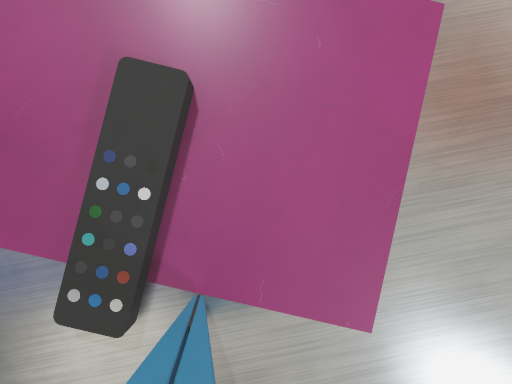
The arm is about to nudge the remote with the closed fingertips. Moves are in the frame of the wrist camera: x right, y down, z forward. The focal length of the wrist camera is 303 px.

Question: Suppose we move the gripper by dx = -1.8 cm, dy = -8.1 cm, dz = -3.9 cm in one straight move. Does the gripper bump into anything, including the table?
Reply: No.

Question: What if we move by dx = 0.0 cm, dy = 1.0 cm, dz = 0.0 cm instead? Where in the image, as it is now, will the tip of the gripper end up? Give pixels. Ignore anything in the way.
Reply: (199, 324)
